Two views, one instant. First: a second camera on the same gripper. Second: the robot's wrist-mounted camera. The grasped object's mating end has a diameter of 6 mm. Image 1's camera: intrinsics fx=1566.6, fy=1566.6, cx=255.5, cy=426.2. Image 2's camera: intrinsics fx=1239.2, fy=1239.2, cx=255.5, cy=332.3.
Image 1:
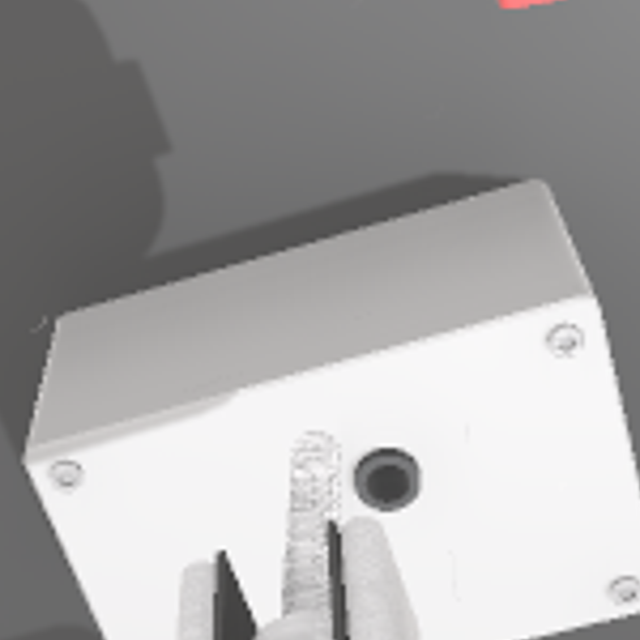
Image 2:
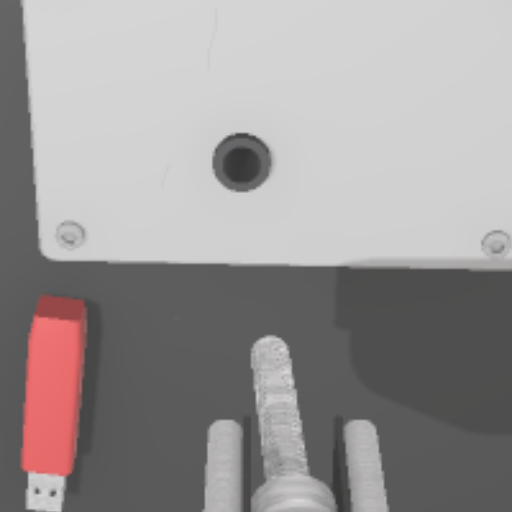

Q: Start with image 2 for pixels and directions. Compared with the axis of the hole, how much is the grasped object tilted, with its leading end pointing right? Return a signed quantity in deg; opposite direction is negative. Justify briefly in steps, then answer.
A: Leading end at [269, 351]
30 mm back along its center line: [285, 465]
If it were straight, that would be at [271, 466]
The difference has a component of 14.1 px right
At about 7.35 px/mm, that's 14.1 / 7.35 = 1.9 mm
Its rear end leans asin(1.9 / 30) = 4° that way, so its leading end points left
Answer: -4

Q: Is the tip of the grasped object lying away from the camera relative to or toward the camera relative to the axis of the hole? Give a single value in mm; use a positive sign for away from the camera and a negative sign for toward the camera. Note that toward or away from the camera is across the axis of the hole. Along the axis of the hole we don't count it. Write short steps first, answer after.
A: Image 2: leading end at [269, 351], hole at [241, 165]
Image 1: leading end at [316, 449], hole at [388, 483]
Let g be the gap along the axis, d the offset away from image 2's camera, and s the offset to the right in image 2
s ≈ 4.5 mm
In image 2 it looks 28.8 mm out along the axis: 0.39 g + 0.92 d - 0.03 s = 28.8
In image 1 it looks -5.4 mm out along the axis: 0.54 g - 0.83 d + 0.14 s = -5.4
Solving: g = 22.5 mm, d = 21.9 mm
Answer: 21.9

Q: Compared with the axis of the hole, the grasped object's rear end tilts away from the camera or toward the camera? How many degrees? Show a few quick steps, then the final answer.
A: Leading end at [269, 351]
30 mm back along its center line: [285, 465]
If it were straight, that would be at [271, 466]
The difference has a component of 0.2 px toward the camera
At about 5.94 px/mm, that's 0.2 / 5.94 = 0.0 mm
Its rear end leans asin(0.0 / 30) = 0° that way
Answer: 0°

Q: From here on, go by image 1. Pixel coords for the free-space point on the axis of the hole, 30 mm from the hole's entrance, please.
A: [405, 611]

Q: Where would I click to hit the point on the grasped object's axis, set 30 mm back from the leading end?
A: [308, 598]

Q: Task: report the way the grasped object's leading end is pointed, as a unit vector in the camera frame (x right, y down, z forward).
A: [0.06, -0.52, 0.85]

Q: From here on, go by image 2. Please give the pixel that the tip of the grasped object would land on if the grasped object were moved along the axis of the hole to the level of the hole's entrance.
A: [268, 283]

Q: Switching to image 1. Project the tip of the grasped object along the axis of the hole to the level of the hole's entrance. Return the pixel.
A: [311, 364]

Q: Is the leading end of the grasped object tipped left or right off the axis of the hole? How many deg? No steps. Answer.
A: right, 4°

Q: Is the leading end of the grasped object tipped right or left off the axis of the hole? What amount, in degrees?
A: right, 4°
